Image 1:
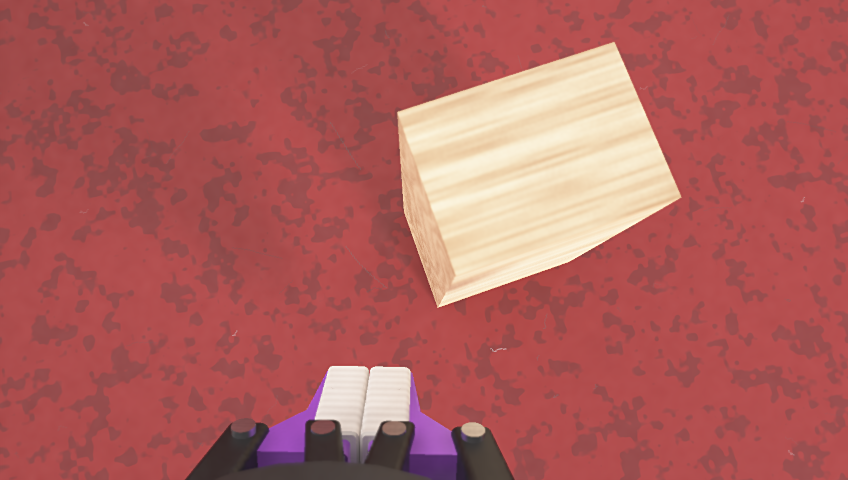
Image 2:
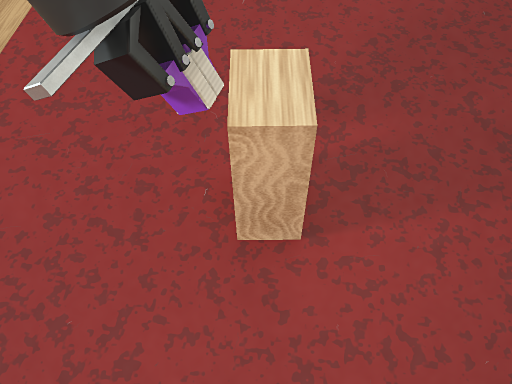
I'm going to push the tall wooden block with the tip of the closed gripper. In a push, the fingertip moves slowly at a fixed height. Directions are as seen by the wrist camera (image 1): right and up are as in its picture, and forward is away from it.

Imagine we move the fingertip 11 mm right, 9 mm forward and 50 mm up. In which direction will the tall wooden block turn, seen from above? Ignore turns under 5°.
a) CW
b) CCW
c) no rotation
a

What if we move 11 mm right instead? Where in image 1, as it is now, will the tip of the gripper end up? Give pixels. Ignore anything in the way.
(415, 408)

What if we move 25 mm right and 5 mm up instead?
(473, 386)
